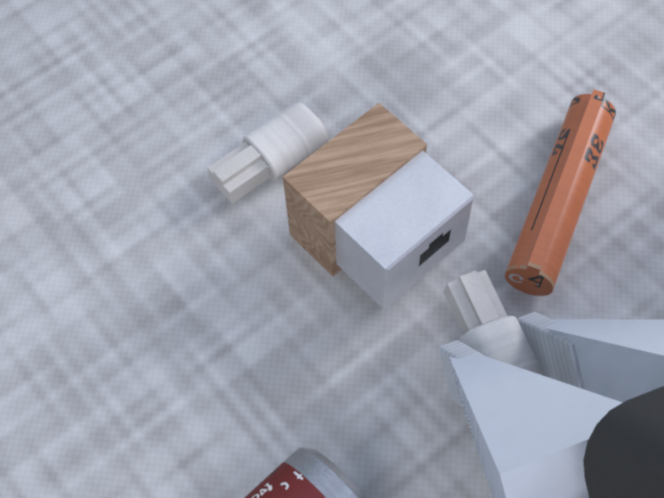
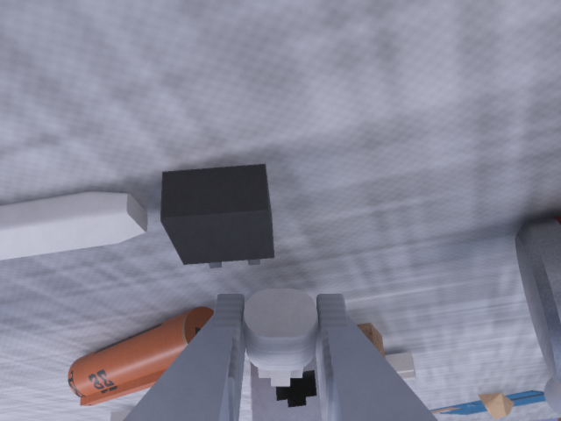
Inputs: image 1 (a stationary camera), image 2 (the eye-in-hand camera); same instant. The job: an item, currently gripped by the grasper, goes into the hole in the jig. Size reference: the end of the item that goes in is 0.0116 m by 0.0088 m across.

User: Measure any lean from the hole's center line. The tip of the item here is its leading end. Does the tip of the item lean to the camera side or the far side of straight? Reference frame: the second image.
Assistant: It leans to the far side, by 15°.

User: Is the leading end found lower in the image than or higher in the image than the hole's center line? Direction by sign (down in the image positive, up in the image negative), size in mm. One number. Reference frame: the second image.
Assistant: -2.9

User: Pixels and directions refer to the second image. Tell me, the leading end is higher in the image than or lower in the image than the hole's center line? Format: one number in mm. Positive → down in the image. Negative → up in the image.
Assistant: -2.9

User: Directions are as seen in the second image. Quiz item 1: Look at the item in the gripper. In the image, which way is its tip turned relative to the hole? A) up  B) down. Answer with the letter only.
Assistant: B

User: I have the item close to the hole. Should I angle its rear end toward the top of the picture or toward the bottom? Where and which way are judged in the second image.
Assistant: Bottom

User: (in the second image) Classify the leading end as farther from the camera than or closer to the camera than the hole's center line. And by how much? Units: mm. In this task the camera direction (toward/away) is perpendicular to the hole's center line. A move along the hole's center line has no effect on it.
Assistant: Farther, 1.9 mm
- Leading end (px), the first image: [463, 280]
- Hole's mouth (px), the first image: [434, 248]
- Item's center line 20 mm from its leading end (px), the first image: [494, 344]
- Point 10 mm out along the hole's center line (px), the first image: [460, 271]
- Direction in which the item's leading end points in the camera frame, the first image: [-0.37, -0.86, 0.34]
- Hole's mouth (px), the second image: [295, 385]
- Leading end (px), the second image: [280, 366]
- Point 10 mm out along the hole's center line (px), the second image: [283, 379]
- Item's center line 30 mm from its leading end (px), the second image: [280, 324]
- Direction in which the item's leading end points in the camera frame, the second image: [0.00, 0.55, 0.83]
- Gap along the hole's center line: 11.6 mm
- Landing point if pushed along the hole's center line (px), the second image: [294, 373]
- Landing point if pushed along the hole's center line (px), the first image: [434, 253]

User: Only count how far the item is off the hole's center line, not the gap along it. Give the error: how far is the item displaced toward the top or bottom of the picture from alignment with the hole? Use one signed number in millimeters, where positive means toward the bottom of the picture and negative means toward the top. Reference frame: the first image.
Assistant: +1.2 mm
